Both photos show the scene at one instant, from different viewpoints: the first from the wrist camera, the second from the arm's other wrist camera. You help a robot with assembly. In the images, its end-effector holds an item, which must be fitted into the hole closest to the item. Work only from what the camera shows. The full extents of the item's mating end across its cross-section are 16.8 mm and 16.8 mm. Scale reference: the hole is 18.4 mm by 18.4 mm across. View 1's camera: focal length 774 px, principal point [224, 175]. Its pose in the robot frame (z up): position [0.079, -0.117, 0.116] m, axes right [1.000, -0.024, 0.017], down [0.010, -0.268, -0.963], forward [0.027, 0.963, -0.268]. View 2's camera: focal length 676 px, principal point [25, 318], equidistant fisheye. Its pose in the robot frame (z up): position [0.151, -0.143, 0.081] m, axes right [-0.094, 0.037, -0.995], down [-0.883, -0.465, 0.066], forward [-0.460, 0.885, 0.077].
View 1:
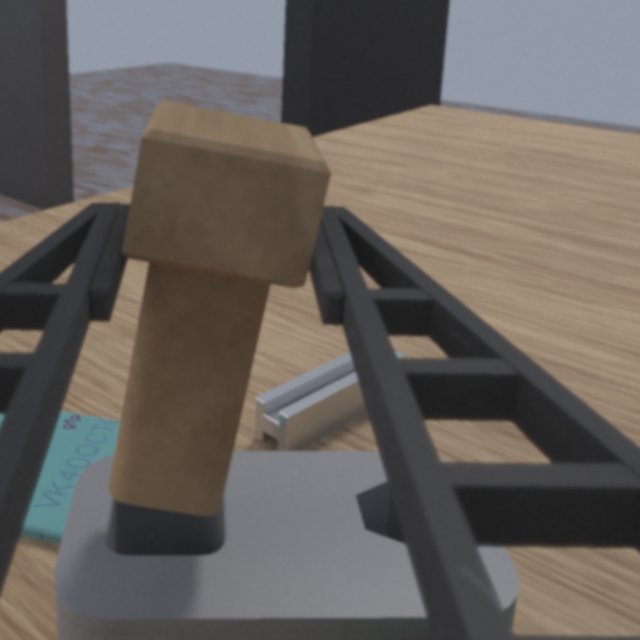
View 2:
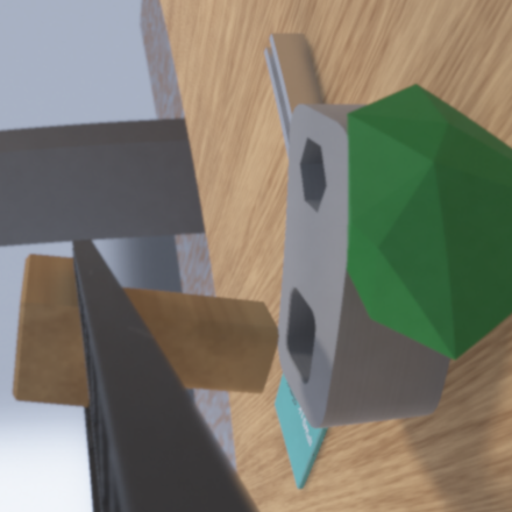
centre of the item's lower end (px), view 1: [167, 472]
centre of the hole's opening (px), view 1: [168, 512]
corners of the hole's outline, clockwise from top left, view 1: [117, 475], [223, 475], [226, 553], [104, 554]
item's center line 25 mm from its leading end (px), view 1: [197, 325]
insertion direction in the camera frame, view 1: [-0.02, 0.96, 0.27]
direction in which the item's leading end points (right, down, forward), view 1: [-0.19, 0.95, 0.25]
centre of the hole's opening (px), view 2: [299, 334]
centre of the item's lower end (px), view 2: [261, 347]
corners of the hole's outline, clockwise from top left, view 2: [291, 282], [316, 318], [307, 389], [284, 348]
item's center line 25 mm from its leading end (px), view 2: [154, 337]
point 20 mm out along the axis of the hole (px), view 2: [218, 340]
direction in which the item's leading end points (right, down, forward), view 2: [1.00, 0.09, -0.01]
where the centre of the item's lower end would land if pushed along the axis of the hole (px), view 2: [305, 343]
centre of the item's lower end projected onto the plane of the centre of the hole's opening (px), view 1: [167, 531]

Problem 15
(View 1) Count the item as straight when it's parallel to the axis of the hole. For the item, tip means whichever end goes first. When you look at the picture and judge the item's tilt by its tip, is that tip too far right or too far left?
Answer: The tip is too far left.

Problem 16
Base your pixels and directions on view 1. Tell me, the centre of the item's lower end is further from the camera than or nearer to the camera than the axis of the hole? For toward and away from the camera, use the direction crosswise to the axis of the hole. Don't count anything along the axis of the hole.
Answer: nearer

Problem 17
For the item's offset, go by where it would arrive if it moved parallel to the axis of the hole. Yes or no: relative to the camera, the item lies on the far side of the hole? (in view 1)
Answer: No

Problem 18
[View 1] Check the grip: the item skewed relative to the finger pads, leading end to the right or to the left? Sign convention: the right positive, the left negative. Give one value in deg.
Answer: -10
